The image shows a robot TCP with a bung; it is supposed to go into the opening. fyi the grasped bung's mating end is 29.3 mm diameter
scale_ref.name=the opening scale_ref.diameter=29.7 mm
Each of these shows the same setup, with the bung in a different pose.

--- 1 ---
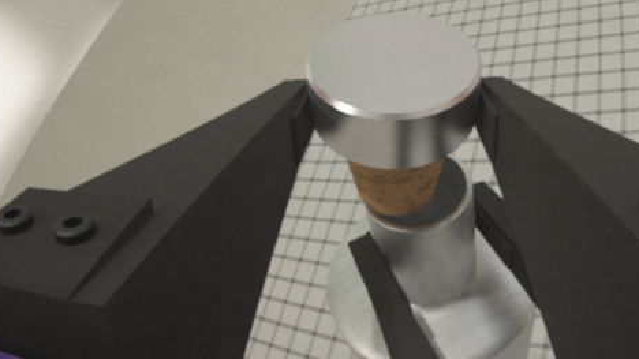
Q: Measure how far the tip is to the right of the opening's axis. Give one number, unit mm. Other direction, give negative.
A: -5.9

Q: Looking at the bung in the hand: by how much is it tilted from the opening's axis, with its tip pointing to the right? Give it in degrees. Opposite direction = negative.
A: -7

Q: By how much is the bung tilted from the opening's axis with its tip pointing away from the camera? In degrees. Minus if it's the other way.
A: 2
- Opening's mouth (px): (416, 186)
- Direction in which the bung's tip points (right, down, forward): [0.00, 0.78, 0.62]
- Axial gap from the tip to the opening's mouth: 1.7 mm

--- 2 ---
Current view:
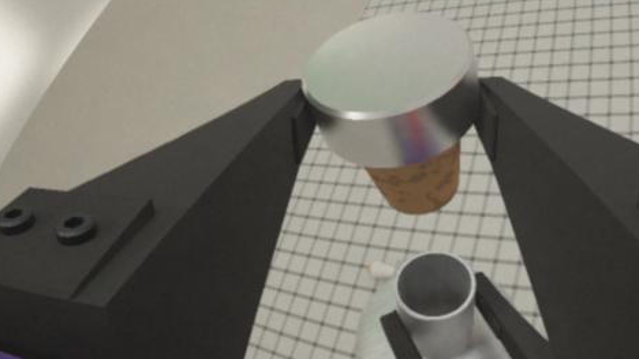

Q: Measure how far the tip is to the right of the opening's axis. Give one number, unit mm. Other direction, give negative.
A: -1.3

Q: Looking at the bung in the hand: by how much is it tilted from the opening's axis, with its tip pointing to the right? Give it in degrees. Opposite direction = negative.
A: 7

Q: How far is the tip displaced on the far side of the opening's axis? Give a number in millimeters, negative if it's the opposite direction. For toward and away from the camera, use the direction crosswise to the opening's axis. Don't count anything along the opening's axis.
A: -3.9

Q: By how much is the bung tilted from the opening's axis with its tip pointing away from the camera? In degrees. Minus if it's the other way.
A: -1
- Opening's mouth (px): (434, 283)
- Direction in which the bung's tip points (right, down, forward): [0.21, 0.78, 0.59]
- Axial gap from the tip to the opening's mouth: 67.6 mm

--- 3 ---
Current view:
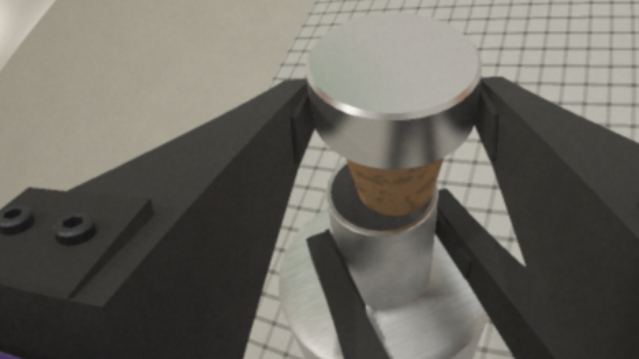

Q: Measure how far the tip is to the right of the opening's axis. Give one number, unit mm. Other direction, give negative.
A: 4.1

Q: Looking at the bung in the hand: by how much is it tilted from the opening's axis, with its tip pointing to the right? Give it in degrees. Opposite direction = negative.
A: 0

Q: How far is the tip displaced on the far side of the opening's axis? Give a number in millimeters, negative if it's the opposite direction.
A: 1.3

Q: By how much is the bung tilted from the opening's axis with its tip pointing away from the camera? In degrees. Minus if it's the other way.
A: 0
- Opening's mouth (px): (381, 189)
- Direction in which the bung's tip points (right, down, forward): [0.00, 0.78, 0.62]
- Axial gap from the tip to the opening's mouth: 0.1 mm
